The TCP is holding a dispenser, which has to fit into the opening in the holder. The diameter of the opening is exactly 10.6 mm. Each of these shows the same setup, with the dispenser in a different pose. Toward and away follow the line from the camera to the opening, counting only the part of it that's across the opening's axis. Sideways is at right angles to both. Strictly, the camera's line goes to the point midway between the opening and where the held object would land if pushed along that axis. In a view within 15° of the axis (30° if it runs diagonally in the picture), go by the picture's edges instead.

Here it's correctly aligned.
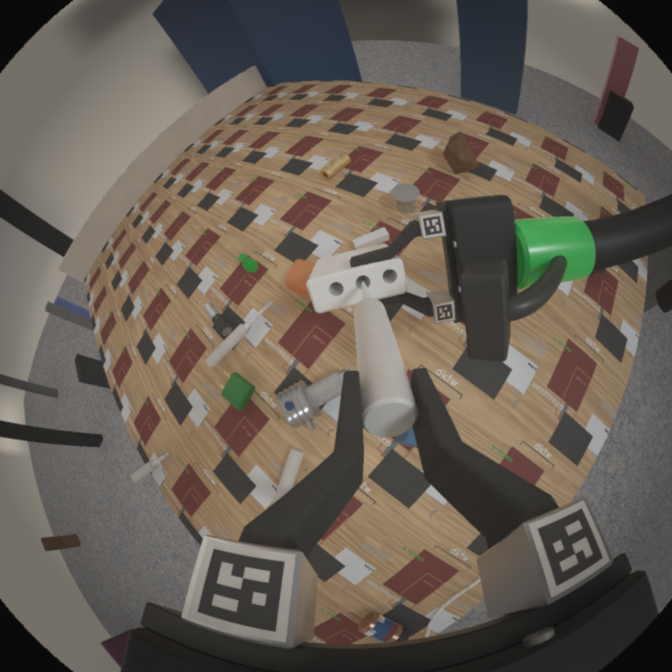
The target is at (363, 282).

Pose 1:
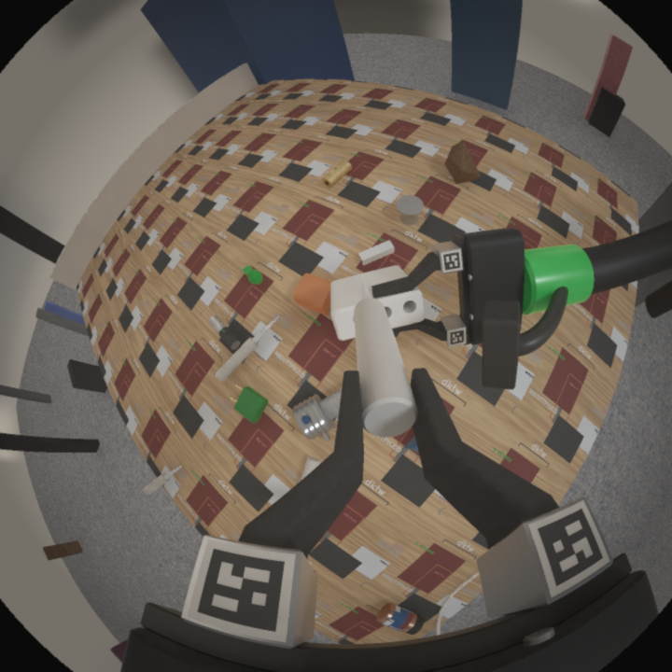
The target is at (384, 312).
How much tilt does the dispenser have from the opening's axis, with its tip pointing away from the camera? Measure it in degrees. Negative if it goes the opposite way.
+3
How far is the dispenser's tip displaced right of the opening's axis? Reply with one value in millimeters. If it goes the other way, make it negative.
-6.7
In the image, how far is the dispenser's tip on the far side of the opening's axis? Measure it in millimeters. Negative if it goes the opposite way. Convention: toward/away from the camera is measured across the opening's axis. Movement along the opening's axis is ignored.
-28.8

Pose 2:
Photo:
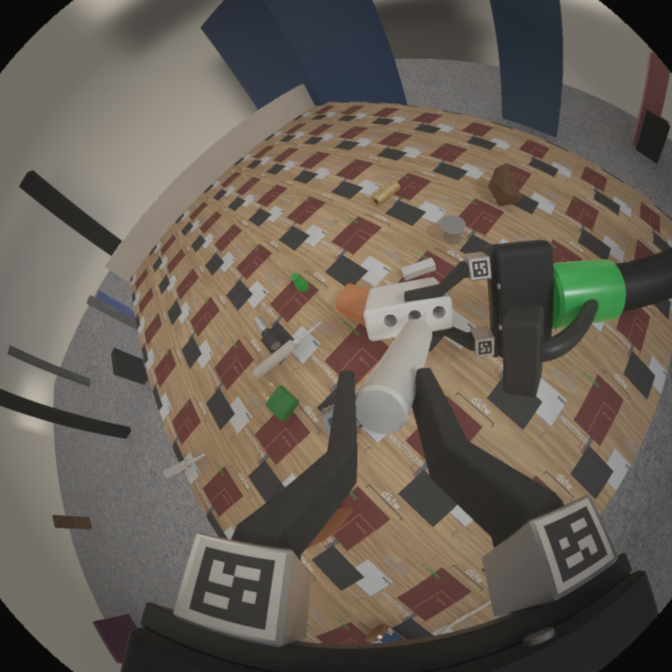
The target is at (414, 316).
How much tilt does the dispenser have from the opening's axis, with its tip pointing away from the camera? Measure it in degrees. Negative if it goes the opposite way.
+11
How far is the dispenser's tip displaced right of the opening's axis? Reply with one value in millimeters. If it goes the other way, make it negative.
+9.3
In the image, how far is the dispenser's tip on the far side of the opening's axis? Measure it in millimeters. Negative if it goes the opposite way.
-5.7
